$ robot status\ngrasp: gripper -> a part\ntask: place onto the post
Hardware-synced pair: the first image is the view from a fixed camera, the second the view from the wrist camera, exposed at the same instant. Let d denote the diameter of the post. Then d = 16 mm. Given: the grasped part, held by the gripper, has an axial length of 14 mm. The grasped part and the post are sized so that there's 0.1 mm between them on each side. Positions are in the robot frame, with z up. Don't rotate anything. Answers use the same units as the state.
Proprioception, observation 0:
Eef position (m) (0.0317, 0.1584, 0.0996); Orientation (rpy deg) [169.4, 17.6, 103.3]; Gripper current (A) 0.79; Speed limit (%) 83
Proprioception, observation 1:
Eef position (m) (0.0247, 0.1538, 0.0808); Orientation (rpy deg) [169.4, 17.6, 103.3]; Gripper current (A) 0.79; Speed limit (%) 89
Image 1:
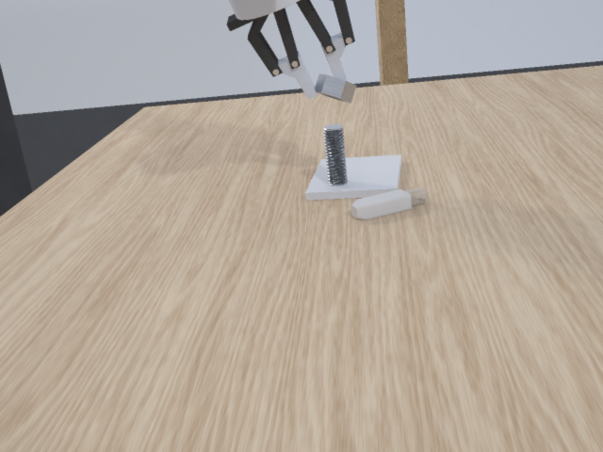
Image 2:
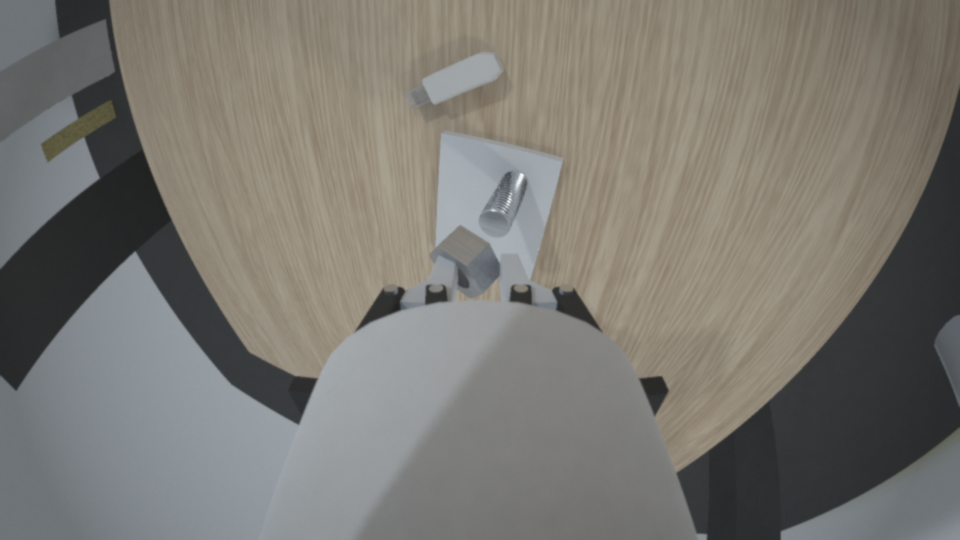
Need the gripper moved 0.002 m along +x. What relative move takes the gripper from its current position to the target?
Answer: (0.0020, 0.0000, 0.0000)
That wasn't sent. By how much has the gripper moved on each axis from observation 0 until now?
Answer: (-0.0070, -0.0046, -0.0188)
